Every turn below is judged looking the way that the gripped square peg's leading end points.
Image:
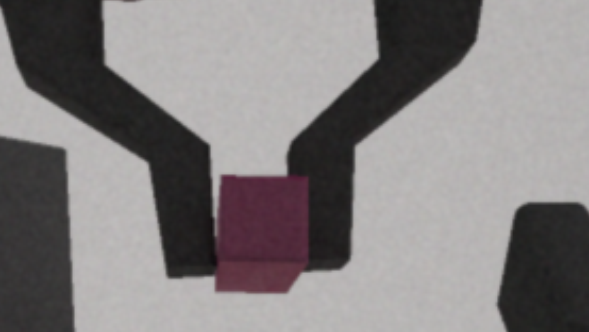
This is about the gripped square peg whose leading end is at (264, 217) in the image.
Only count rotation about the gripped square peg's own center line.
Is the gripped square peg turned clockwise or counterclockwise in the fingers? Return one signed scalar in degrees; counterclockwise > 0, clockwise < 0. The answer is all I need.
4
